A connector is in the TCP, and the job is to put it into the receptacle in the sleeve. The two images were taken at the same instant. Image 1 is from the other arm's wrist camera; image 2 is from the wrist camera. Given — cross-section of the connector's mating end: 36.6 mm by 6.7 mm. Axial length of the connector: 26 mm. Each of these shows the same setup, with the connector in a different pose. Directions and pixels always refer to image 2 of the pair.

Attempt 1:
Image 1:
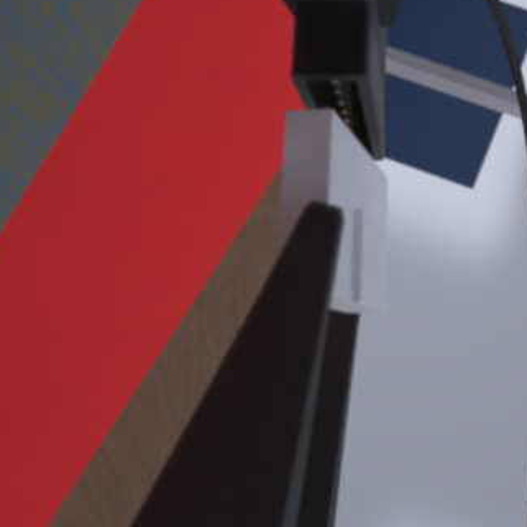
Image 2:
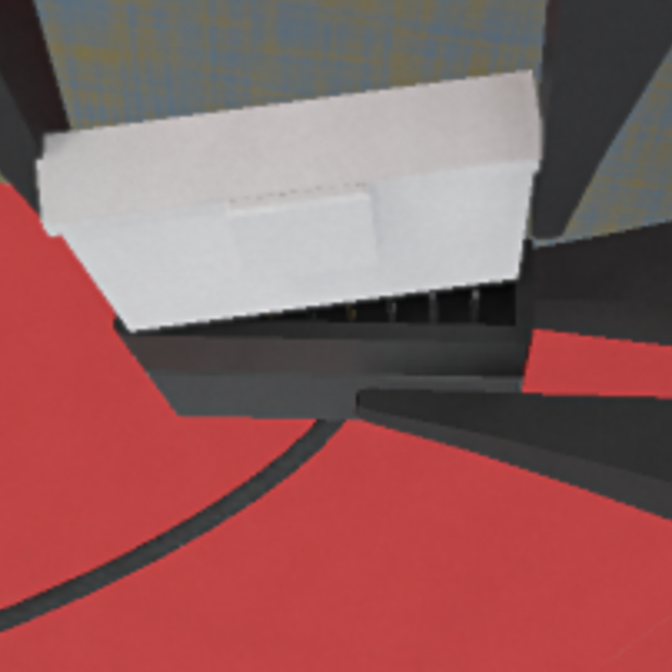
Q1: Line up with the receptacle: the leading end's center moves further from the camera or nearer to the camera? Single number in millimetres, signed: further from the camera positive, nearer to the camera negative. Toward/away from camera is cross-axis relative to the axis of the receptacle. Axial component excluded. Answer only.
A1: 0.0

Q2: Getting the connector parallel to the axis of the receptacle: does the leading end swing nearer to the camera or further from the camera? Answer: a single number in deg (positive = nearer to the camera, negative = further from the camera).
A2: 0

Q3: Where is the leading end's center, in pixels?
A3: (319, 272)

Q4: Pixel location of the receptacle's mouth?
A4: (324, 286)

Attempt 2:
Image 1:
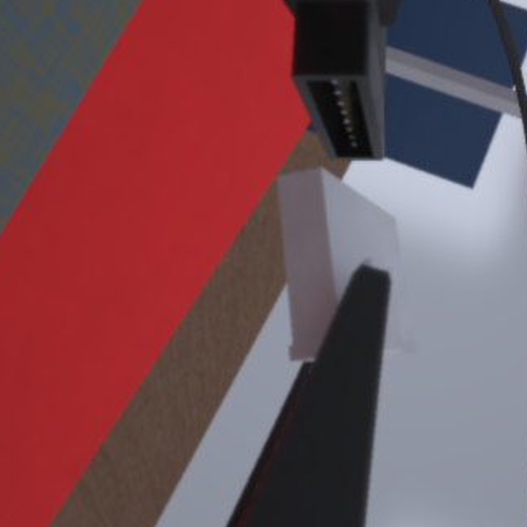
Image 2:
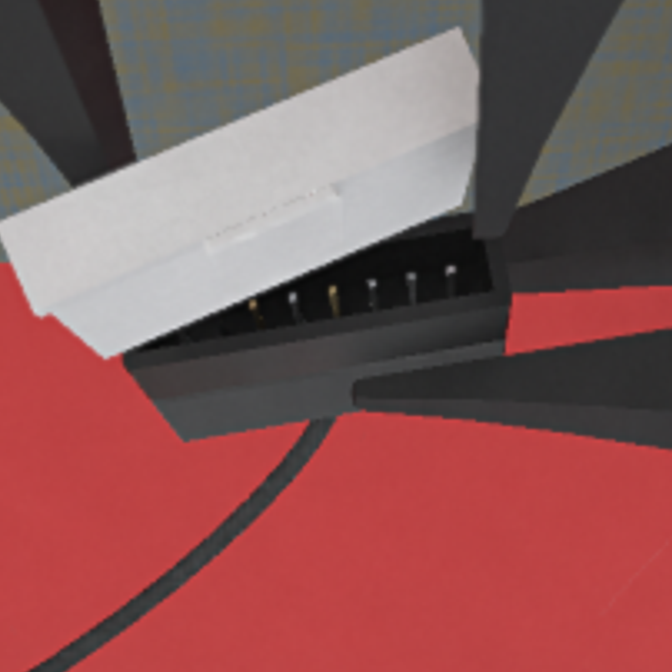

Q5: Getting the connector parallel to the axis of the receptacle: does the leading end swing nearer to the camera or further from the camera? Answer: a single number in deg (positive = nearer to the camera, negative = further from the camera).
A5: 9

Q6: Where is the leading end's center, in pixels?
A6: (270, 249)

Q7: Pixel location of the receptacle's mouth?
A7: (311, 288)

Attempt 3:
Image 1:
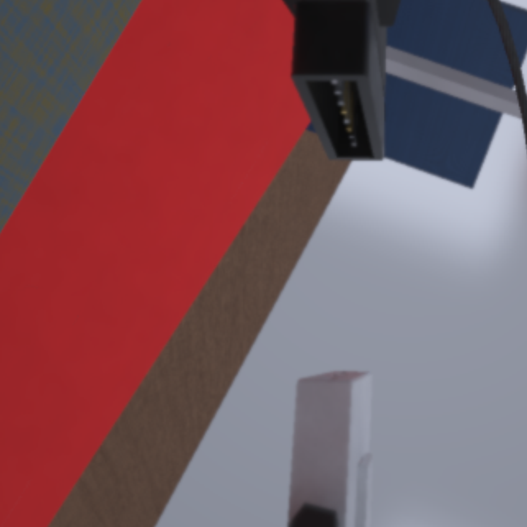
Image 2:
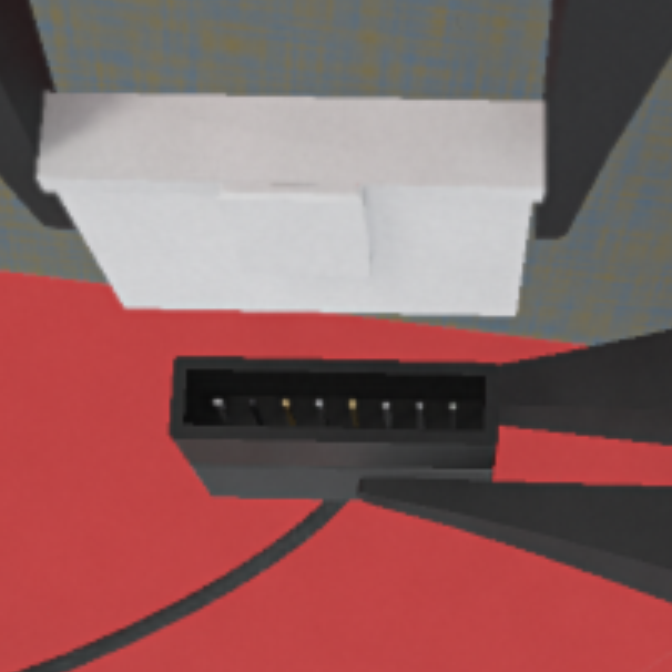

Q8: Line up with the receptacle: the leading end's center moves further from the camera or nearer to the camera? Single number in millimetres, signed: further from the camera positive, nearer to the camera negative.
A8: 1.5

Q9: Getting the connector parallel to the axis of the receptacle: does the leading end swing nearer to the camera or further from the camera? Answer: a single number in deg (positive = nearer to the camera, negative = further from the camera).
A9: -1

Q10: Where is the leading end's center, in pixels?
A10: (321, 279)

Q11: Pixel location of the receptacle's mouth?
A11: (334, 400)
